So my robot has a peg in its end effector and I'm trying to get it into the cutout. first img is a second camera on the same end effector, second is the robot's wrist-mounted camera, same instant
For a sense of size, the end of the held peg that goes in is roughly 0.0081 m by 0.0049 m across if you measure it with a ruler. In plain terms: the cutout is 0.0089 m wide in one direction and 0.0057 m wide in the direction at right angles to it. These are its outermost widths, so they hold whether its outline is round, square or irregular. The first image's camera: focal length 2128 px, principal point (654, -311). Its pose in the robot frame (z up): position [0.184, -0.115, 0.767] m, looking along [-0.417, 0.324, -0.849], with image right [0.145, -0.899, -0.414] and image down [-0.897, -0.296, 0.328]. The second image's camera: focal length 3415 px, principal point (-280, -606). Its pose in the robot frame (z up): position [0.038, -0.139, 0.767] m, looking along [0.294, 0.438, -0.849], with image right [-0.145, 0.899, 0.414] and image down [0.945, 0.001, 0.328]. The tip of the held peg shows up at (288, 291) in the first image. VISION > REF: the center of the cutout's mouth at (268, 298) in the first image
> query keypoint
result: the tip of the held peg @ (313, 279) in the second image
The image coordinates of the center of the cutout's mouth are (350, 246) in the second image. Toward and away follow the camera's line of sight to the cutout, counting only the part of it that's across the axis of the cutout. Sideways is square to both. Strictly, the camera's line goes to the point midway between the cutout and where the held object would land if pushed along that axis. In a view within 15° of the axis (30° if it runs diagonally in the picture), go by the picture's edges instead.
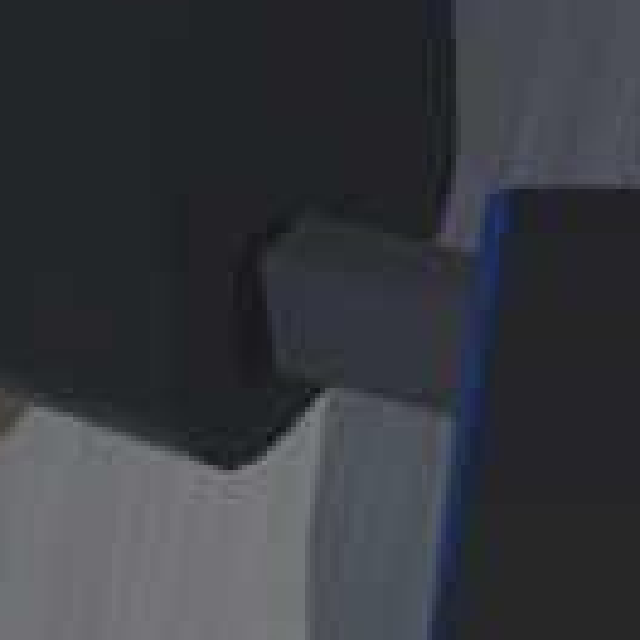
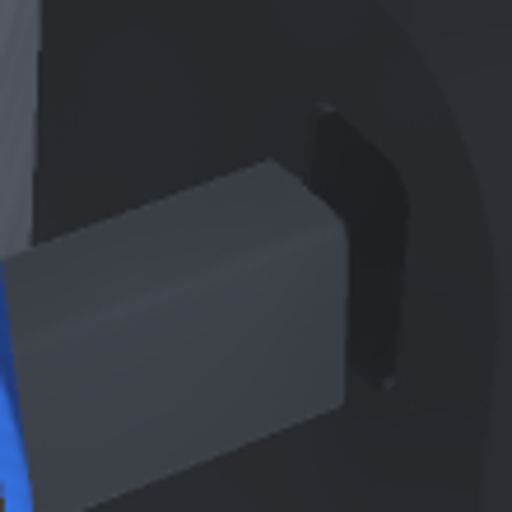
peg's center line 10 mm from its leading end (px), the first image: (438, 329)
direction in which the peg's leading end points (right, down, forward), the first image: [-0.90, -0.09, 0.43]
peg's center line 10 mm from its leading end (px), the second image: (69, 373)
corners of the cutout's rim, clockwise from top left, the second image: (312, 96), (407, 181), (388, 398), (297, 307)
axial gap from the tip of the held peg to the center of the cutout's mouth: 1.5 mm
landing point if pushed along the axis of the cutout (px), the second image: (348, 269)
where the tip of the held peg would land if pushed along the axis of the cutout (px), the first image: (267, 284)
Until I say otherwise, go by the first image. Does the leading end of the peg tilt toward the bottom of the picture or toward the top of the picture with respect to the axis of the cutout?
down
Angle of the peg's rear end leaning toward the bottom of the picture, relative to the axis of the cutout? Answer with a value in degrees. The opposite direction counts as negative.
-2
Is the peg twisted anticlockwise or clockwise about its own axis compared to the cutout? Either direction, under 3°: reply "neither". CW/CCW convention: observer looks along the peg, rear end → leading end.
neither
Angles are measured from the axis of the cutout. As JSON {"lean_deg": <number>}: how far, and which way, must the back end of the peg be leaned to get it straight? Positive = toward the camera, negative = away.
{"lean_deg": -4}
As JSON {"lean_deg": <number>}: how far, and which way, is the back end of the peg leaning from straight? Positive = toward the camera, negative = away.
{"lean_deg": 4}
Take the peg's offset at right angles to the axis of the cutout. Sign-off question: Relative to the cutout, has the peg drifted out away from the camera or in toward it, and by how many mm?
In toward the camera, 0.6 mm
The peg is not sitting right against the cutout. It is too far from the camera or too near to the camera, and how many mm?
Too near to the camera, by 0.6 mm.
